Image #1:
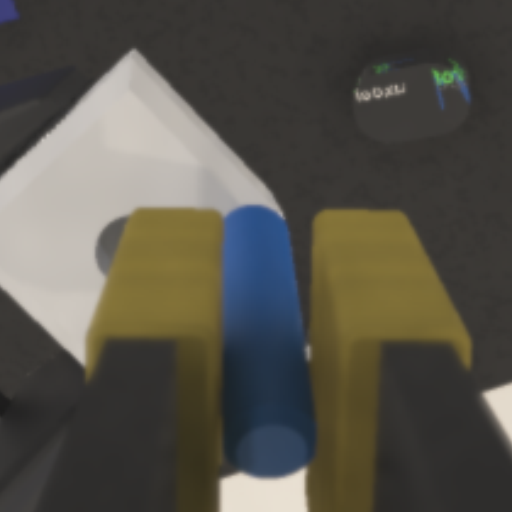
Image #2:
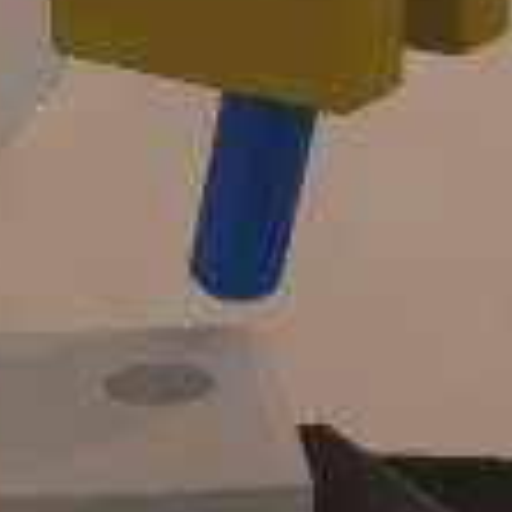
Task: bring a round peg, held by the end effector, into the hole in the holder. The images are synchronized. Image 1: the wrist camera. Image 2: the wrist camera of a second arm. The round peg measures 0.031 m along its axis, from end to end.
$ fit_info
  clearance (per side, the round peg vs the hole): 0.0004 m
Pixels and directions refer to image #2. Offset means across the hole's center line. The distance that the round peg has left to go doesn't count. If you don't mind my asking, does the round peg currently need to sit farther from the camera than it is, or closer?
closer
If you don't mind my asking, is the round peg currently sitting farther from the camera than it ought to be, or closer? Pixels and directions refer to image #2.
farther
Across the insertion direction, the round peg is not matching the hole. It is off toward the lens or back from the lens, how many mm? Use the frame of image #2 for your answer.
Back from the lens, 11 mm.
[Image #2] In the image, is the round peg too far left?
No
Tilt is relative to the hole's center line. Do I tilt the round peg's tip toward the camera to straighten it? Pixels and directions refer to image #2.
Yes.
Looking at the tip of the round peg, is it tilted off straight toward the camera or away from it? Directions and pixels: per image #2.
Away
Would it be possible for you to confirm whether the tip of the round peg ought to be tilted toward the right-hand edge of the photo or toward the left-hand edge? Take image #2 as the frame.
It ought to be tilted toward the right-hand edge.
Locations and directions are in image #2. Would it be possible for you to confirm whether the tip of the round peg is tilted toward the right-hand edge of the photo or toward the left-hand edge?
It is tilted toward the left-hand edge.
